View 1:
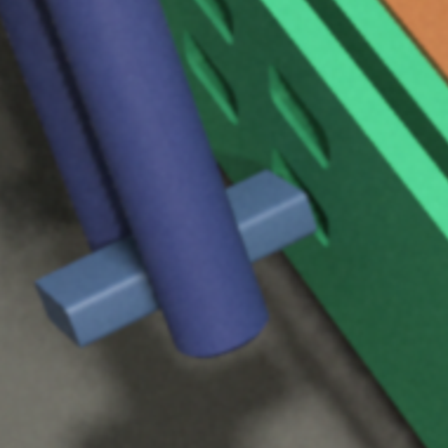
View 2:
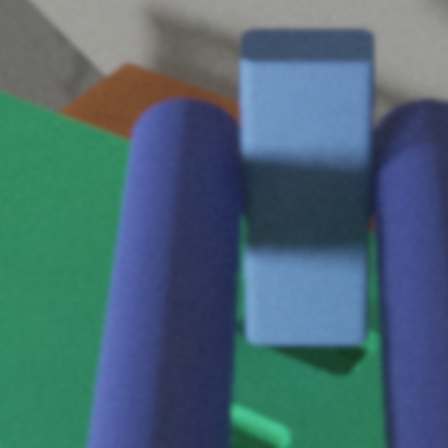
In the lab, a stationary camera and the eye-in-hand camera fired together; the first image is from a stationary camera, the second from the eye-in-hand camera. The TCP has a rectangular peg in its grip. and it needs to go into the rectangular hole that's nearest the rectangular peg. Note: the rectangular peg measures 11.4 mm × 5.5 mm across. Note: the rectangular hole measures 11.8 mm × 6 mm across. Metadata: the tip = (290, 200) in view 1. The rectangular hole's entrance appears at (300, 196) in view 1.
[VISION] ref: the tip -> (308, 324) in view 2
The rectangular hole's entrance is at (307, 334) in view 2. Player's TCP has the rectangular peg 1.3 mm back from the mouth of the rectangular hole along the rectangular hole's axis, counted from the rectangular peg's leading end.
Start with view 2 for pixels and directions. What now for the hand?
Roll the rectangular peg 33 degrees clockwise, as seen from its rear end. Then slide it straight in.
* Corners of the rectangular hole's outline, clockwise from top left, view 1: (274, 147), (326, 216), (326, 246), (275, 177)
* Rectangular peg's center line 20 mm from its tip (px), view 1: (141, 273)
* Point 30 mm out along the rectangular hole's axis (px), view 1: (73, 307)
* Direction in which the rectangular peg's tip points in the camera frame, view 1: [0.83, -0.44, 0.34]
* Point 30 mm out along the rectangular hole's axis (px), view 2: (307, 65)
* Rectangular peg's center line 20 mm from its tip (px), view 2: (308, 149)
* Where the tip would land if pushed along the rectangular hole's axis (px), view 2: (308, 334)
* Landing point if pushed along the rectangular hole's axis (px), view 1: (300, 196)
